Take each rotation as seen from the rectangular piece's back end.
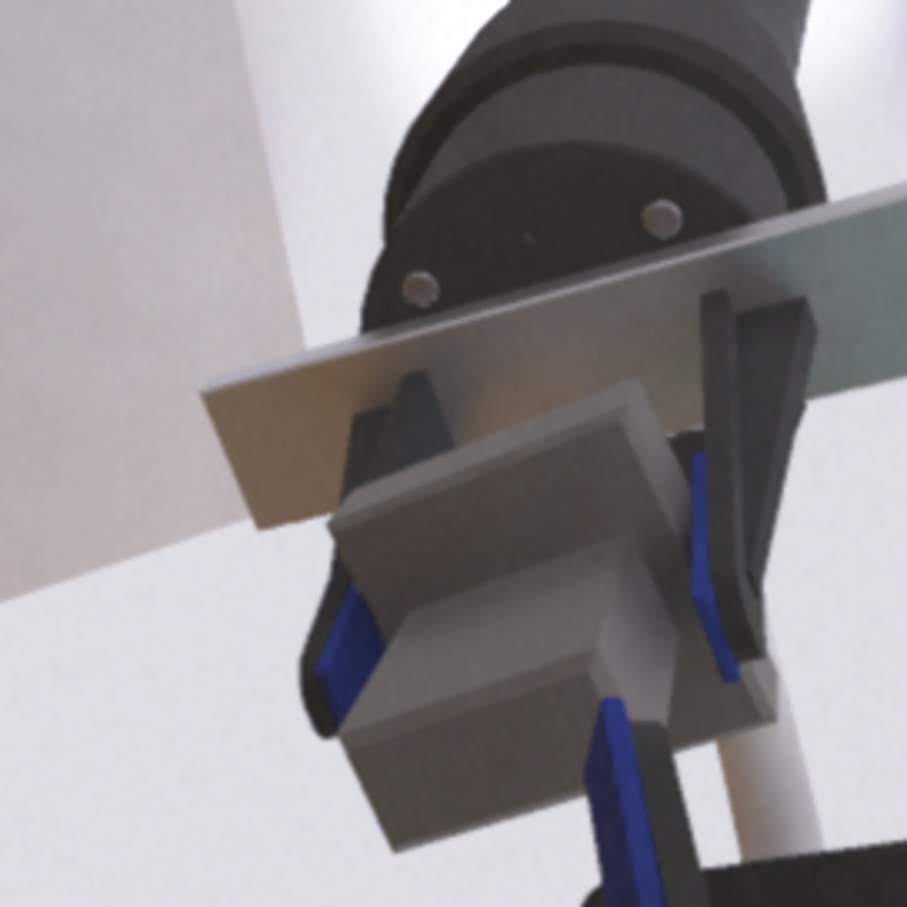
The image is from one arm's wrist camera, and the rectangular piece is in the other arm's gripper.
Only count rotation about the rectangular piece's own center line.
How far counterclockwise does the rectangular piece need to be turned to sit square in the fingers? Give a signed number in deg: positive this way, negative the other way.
8
